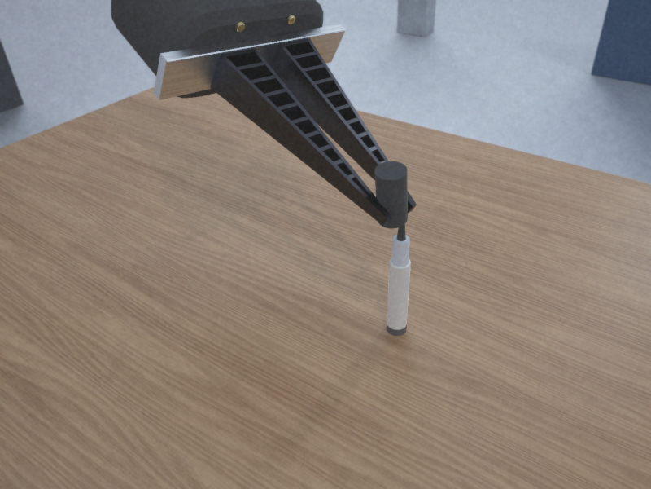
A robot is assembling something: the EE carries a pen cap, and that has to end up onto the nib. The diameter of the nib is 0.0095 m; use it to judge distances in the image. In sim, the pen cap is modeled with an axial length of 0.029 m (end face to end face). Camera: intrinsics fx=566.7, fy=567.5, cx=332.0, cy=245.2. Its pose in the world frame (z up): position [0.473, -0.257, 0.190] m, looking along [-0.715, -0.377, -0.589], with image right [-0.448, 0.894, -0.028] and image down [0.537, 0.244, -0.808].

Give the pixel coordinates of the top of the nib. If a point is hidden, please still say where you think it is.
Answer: [402, 222]

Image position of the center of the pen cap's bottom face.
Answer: [392, 218]

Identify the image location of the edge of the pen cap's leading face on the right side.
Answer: [407, 218]

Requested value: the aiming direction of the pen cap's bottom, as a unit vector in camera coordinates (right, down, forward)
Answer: [0.09, 0.73, 0.67]

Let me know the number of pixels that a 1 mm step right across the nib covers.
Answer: 2.0

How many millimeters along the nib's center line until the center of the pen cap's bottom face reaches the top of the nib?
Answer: 3.7 mm

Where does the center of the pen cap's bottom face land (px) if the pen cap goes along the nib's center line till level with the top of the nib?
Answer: [392, 225]

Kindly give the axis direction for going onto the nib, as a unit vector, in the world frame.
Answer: [0.00, 0.00, -1.00]

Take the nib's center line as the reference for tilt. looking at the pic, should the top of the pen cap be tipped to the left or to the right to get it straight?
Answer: right

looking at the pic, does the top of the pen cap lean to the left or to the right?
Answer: left

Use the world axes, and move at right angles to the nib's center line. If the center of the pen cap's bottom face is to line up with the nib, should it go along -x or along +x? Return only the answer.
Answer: -x

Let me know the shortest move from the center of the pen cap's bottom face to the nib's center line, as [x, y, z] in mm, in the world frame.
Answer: [-4.0, 3.8, 0.0]

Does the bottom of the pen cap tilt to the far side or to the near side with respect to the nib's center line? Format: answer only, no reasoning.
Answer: far side

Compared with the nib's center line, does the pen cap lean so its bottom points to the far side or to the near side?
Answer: far side
